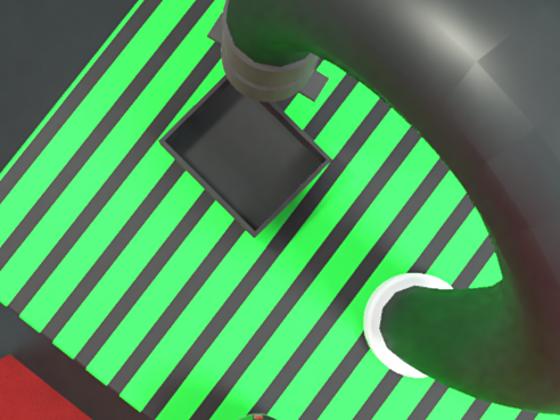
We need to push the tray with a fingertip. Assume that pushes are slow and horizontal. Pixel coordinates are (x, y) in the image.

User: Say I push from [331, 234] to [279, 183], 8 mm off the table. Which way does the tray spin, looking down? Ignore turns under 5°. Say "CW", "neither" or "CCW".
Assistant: neither
